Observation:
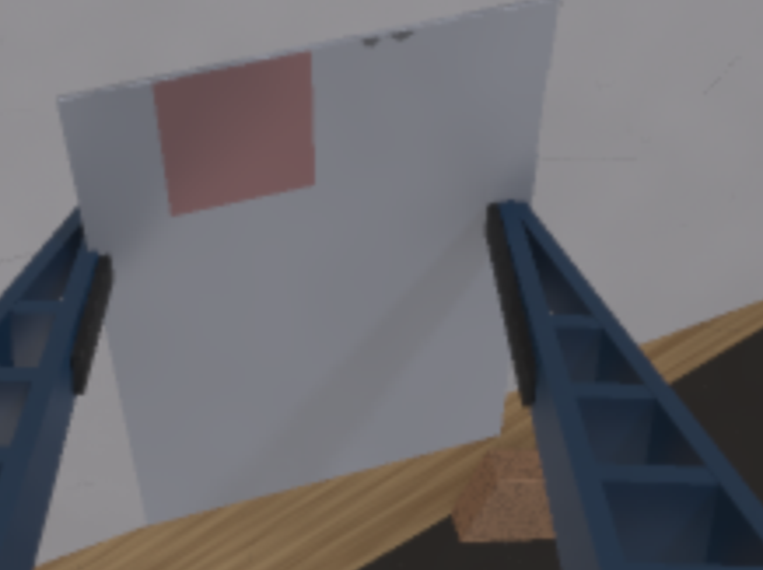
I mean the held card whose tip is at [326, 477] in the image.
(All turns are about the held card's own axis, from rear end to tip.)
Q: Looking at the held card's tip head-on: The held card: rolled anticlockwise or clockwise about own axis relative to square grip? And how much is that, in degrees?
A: 16° clockwise
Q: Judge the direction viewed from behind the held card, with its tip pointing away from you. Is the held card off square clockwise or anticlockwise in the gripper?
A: Anticlockwise
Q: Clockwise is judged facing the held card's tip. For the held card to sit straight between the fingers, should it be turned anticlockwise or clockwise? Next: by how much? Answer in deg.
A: 16° anticlockwise
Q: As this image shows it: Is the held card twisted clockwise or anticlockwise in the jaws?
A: Anticlockwise
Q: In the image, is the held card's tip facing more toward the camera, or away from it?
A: Away
